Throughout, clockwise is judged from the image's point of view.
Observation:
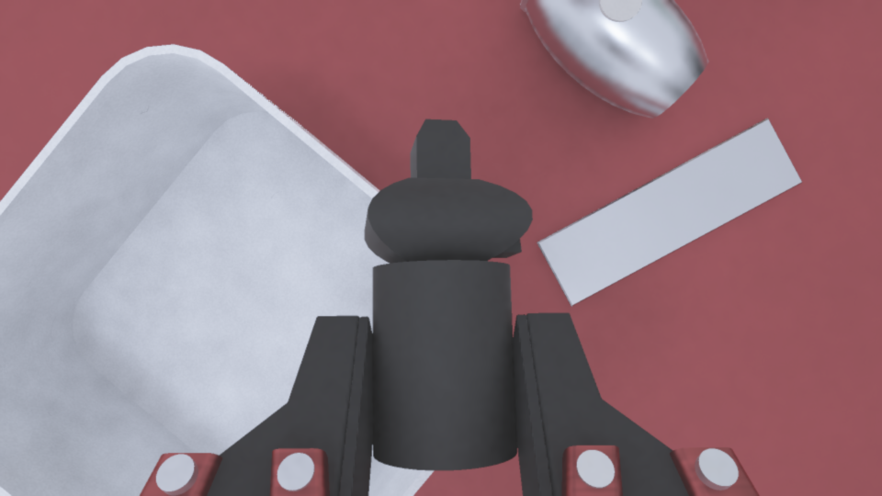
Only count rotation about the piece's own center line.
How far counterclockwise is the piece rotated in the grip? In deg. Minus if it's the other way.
-10
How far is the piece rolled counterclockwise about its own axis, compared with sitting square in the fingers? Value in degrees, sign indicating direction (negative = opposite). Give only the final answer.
-10
